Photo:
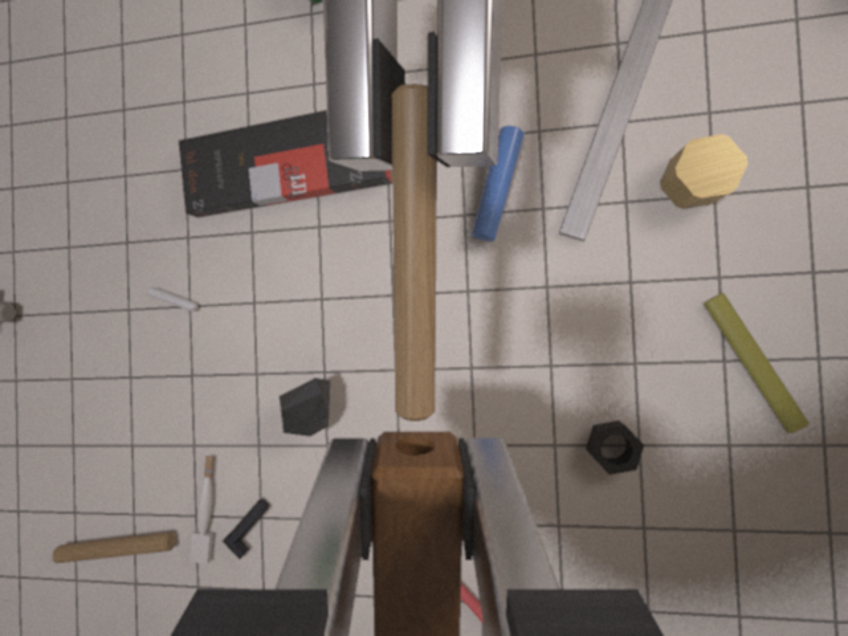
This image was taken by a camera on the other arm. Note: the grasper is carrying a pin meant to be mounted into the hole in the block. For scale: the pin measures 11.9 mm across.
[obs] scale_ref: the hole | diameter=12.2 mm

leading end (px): [415, 415]
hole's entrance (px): [415, 445]
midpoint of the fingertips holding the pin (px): [415, 163]
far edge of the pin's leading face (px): [415, 409]
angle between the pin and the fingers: 0°
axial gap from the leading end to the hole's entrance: 11 mm
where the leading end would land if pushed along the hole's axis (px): [415, 448]
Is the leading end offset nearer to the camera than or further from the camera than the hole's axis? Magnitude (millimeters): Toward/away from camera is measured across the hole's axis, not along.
nearer, 2 mm
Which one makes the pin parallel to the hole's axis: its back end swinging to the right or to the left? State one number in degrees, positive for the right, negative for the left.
0
